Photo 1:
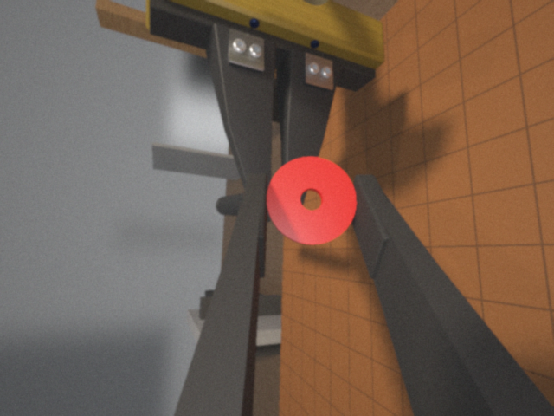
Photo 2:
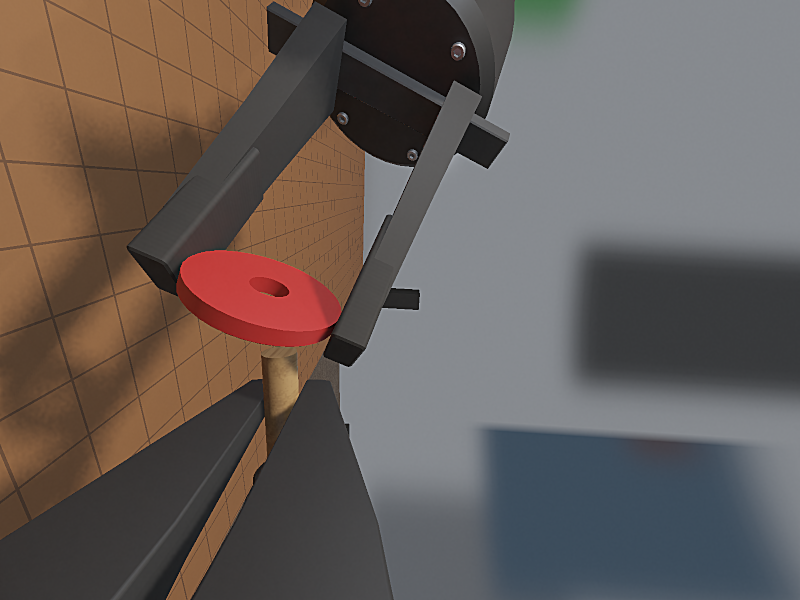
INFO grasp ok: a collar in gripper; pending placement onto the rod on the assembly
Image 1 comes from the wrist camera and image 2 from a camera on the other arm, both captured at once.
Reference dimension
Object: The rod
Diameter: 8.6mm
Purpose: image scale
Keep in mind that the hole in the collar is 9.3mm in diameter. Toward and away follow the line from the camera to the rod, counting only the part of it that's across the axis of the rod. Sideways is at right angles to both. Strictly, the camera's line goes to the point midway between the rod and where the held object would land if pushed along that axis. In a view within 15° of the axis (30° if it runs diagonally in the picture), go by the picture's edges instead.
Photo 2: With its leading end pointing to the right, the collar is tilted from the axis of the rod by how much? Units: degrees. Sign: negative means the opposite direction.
-19

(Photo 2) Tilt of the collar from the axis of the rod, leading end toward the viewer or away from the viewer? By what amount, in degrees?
18° away

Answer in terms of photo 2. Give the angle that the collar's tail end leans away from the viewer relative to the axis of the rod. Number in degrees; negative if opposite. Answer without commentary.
-18

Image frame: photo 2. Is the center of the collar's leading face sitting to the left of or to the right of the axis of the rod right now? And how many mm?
2.8 mm left

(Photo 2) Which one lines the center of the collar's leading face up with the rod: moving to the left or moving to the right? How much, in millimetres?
2.8 mm right
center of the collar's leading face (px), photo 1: x=310, y=201
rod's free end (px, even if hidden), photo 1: x=289, y=202
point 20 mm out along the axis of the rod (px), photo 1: x=313, y=200
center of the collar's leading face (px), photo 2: x=264, y=301
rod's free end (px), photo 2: x=279, y=351
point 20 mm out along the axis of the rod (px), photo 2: x=275, y=272
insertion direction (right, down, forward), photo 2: [-0.02, 0.98, 0.19]
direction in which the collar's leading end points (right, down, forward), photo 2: [-0.43, 0.84, 0.32]
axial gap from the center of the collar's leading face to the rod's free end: 12.9 mm
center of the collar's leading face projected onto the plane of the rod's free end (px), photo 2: x=267, y=351
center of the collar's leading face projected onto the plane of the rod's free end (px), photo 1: x=295, y=202
